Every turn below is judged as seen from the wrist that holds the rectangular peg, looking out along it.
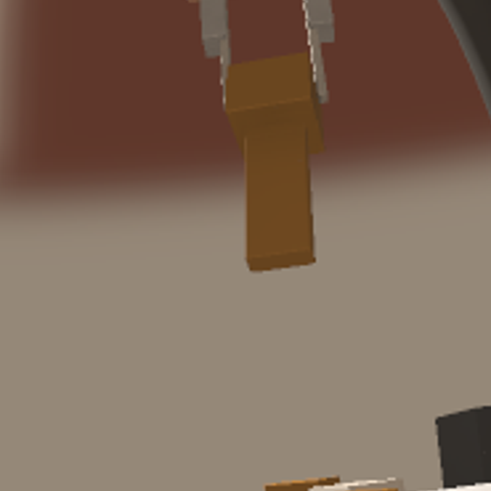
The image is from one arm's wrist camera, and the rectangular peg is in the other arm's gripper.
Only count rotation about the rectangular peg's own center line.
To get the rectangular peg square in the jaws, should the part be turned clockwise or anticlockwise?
anticlockwise
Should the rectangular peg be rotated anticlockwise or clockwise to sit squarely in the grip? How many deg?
anticlockwise, 7°
